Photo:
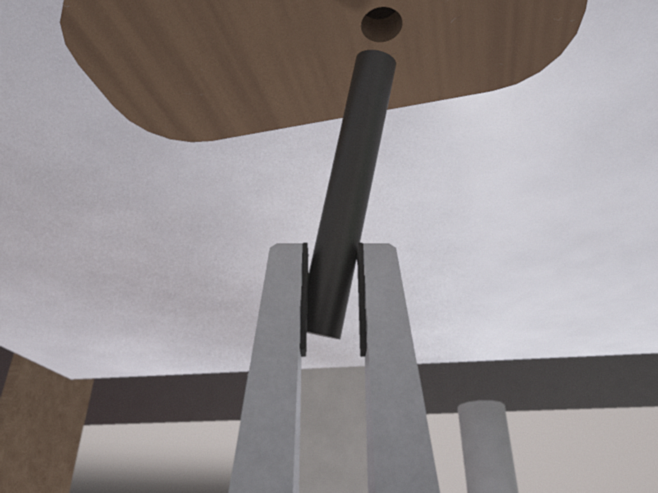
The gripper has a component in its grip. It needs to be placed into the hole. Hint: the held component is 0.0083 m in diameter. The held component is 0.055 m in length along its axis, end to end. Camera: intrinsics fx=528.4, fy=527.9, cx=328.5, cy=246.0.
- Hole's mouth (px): (381,25)
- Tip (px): (376,61)
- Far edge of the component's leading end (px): (378,72)
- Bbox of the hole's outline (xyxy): [360, 6, 402, 42]
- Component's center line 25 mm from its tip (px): (351,177)
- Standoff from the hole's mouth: 10.3 mm
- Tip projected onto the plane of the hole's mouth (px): (373,27)
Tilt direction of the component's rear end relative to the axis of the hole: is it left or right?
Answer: Left
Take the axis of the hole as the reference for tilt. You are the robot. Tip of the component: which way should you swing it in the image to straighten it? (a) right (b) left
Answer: b
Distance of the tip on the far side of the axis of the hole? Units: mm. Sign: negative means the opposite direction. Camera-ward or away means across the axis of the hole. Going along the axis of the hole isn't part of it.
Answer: 0.4
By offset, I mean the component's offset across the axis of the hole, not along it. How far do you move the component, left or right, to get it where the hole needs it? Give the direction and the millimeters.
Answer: 1.7 mm right
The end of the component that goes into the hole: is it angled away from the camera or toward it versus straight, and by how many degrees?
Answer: Toward the camera, 16.1°
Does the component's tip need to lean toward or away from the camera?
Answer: It needs to lean away from the camera.
